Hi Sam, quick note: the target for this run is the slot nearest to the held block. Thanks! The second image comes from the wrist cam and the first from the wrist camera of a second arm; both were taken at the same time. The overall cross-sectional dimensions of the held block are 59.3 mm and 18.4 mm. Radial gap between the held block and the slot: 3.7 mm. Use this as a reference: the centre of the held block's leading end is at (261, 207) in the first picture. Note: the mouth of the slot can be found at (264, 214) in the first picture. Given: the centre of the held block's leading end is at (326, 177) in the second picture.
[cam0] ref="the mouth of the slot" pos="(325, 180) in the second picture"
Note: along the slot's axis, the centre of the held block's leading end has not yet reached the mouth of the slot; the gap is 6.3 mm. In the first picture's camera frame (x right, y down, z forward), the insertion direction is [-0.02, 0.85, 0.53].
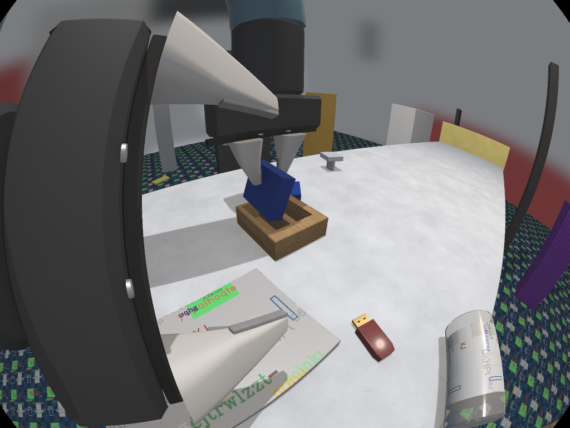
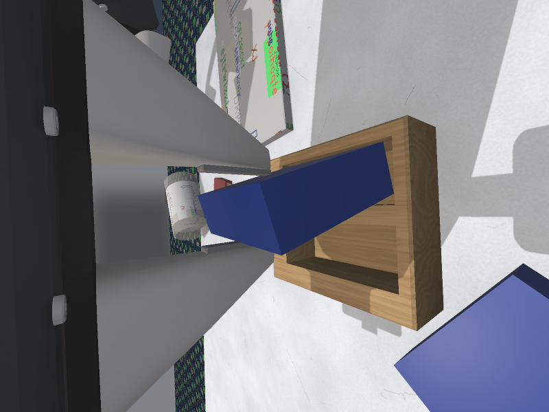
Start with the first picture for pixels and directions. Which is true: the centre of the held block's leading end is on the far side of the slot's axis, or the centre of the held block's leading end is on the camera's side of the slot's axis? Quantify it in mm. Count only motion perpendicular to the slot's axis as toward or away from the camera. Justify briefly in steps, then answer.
The first picture: leading end at (261, 207), slot at (264, 214)
The second picture: leading end at (326, 177), slot at (325, 180)
Let g be the gap along the axis, d the offset away from the first picture's camera, and s the offset to the right in the first picture
s ≈ -3.6 mm
In the first picture it looks 8.2 mm out along the axis: 0.85 g + 0.53 d = 8.2
In the second picture it looks -0.6 mm out along the axis: 0.66 g - 0.69 d + 0.29 s = -0.6
Solving: g = 6.3 mm, d = 5.4 mm
Answer: 5.4 mm to the far side

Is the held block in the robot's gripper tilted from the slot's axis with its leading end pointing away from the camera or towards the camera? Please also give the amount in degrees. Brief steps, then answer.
If it were straight, the held block would be seen about 60° from end-on
It's seen about 66° from end-on
Its rear end leans 66 - 60 = 6° away from the camera, so its leading end points towards the camera
Answer: 6° towards

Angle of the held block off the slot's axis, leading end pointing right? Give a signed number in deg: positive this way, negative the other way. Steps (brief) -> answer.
Leading end at (261, 207)
50 mm back along its center line: (272, 168)
If it were straight, that would be at (259, 167)
The difference has a component of 13.2 px right
At about 0.92 px/mm, that's 13.2 / 0.92 = 14.3 mm
Its rear end leans asin(14.3 / 50) = 17° that way, so its leading end points left
Answer: -17

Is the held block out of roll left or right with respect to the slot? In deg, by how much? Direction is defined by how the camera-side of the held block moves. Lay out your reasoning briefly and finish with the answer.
Across its leading end, its midline runs from (254, 207) to (267, 207)
Matched to the slot, that would run from (254, 207) to (267, 207)
So it's rolled about 0°
Answer: 0°

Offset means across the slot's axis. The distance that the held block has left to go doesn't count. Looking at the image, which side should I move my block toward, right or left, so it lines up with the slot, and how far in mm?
Right, 3.6 mm

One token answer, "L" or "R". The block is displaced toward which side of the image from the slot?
L

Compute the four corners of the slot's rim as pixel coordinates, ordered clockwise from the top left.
(241, 206), (258, 200), (290, 224), (271, 232)

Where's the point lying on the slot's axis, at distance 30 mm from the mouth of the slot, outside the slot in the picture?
(263, 191)

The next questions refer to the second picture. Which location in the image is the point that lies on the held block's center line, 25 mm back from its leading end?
(283, 194)

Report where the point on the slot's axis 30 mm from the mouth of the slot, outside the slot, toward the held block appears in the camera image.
(276, 178)

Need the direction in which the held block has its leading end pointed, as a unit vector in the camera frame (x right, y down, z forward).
[0.80, -0.33, 0.50]

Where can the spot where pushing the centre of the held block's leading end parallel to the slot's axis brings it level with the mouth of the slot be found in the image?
(335, 178)

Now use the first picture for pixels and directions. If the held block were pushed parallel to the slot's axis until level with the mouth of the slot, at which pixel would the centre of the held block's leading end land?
(261, 212)

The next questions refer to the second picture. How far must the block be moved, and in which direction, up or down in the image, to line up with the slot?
1.3 mm down
